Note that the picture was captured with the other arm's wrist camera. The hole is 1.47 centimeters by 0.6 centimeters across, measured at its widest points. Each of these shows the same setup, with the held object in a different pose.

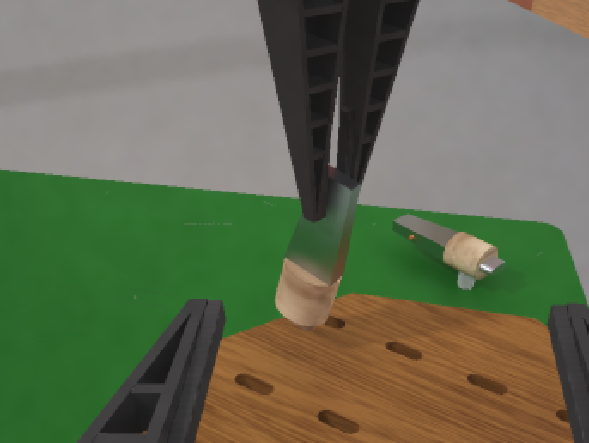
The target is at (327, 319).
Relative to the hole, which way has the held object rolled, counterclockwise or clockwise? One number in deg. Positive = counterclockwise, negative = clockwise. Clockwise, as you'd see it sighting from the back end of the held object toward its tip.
-1.1
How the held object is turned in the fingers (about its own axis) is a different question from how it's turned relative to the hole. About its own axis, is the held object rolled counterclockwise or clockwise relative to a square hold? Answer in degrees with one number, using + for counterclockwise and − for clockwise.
+12.9
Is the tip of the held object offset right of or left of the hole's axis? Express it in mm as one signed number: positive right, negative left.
-10.5

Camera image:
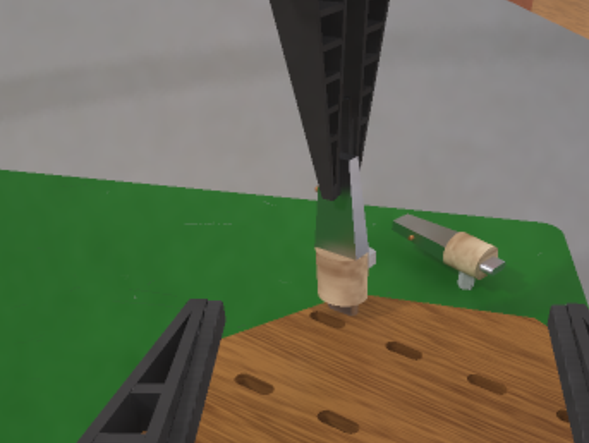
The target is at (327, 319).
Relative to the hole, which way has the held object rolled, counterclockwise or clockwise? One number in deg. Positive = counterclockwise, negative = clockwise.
-5.3
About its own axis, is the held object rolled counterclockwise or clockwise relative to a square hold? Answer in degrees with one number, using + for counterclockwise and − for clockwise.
-5.3
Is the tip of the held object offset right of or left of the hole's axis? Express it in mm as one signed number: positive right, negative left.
+5.7

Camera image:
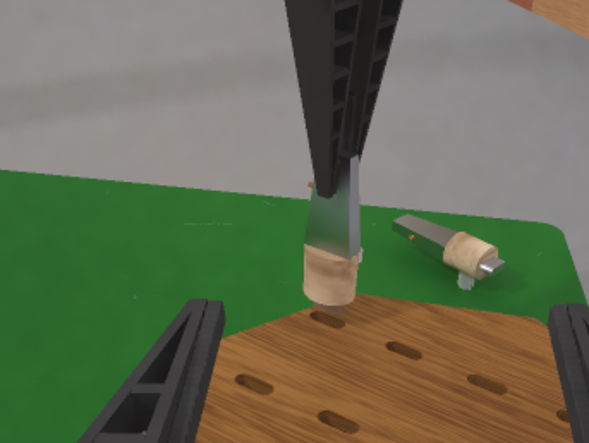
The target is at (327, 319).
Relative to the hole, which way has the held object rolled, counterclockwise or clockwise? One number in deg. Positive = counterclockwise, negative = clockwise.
0.0
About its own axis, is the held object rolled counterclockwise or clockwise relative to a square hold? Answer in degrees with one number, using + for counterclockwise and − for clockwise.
0.0
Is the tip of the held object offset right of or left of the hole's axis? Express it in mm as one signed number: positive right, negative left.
0.0
